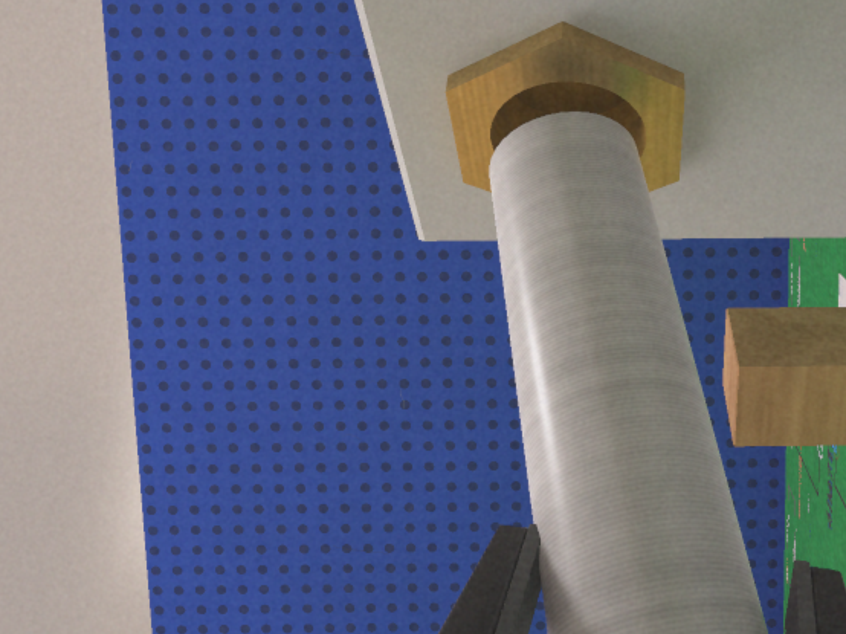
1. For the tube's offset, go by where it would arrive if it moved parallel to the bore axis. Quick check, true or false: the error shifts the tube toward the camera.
True
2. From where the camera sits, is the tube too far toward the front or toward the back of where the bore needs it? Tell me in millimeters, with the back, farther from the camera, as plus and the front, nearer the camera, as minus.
-4.1 mm
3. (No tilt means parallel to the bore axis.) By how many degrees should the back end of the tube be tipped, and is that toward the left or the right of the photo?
10°, toward the left.
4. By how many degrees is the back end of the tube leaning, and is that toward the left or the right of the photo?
10°, toward the right.
